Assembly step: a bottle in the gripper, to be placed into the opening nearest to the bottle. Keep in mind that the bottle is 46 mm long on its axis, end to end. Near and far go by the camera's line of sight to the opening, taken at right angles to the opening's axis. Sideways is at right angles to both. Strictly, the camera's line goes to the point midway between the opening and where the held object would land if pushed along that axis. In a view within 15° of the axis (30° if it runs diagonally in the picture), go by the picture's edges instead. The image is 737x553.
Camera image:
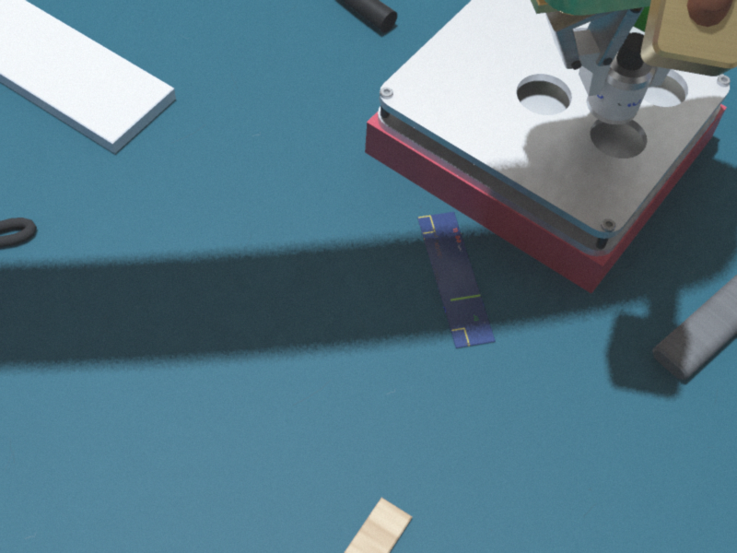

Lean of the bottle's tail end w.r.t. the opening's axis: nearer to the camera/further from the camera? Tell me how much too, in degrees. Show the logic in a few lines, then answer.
If it were straight, the bottle would be seen about 45° from end-on
It's seen about 43° from end-on
Its tail end leans 45 - 43 = 2° nearer to the camera, so its lower end points further from the camera
=> nearer, 2°
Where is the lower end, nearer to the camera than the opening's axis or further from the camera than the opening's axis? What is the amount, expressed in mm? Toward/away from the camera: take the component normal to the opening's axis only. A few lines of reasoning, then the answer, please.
Lower end at (611, 107), opening at (618, 136)
Gap along the axis ≈ 12.6 mm
Pushed straight in, it lands at (605, 123)
Its miss has a component of 7.8 px further from the camera
Scale that way ≈ 1.46 px/mm
Offset = 7.8 / 1.46 = 5.3 mm
=> further, 5.3 mm
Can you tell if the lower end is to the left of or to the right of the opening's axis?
left
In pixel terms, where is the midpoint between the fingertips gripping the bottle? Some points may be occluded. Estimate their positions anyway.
(619, 79)
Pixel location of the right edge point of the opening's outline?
(646, 145)
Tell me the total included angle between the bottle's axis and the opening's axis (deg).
2°
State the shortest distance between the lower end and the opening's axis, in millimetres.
10.0 mm
